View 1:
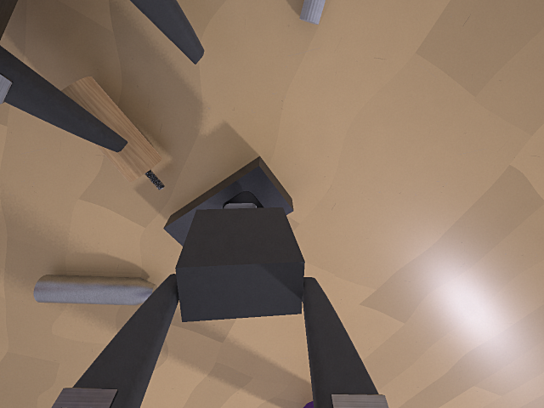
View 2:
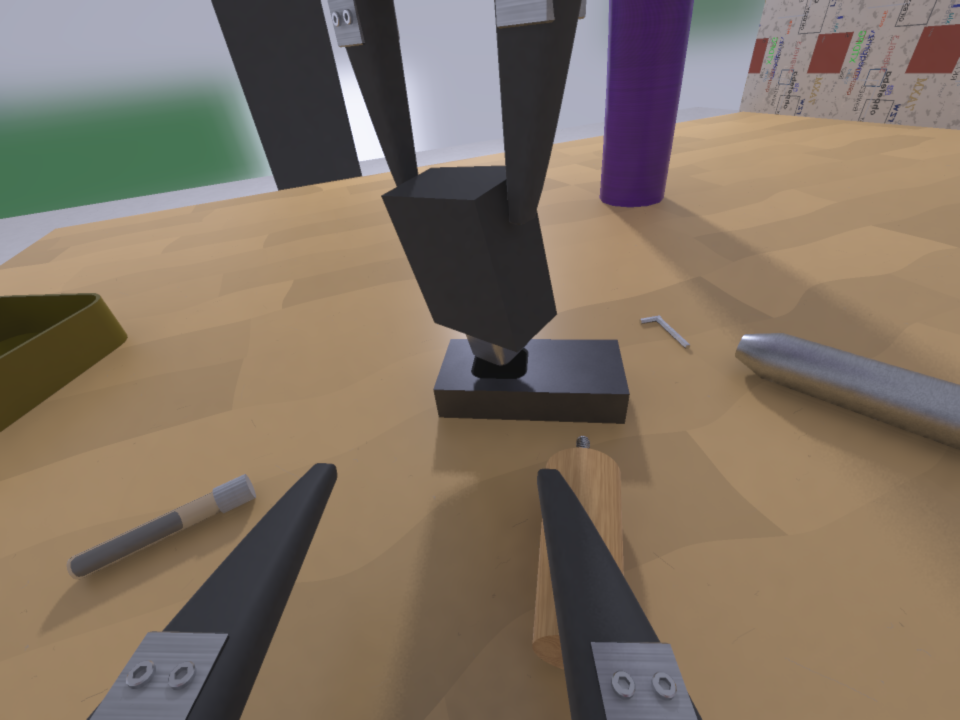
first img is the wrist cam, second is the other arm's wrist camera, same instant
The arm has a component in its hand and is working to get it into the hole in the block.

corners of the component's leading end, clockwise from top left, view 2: (471, 354), (499, 329), (531, 340), (503, 367)
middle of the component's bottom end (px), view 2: (501, 347)
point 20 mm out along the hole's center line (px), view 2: (498, 330)
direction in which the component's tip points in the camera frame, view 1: [-0.11, -0.35, 0.93]
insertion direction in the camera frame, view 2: [0.09, 0.80, 0.59]

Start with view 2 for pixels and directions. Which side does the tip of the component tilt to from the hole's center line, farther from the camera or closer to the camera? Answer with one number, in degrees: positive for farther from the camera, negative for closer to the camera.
3
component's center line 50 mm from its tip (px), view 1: (241, 251)
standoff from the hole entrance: 10.5 mm

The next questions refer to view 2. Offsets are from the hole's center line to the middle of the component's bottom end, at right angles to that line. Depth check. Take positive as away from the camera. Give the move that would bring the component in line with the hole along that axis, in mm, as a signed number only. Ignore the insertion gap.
+1.8

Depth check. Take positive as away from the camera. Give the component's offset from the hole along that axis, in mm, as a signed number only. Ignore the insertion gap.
-1.8

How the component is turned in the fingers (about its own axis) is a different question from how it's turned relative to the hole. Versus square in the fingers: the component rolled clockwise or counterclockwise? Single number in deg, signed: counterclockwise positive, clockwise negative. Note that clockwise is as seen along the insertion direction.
1
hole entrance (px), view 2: (500, 361)
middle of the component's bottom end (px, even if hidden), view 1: (240, 217)
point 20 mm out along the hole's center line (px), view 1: (242, 225)
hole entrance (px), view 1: (244, 211)
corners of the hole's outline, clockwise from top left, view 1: (219, 207), (247, 189), (268, 215), (241, 231)
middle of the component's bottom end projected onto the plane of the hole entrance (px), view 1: (241, 210)

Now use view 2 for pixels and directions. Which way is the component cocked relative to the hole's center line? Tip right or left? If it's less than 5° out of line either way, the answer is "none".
right

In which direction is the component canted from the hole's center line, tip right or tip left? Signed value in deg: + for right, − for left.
11
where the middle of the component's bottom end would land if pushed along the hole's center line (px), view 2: (502, 363)
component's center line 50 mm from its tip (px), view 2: (474, 263)
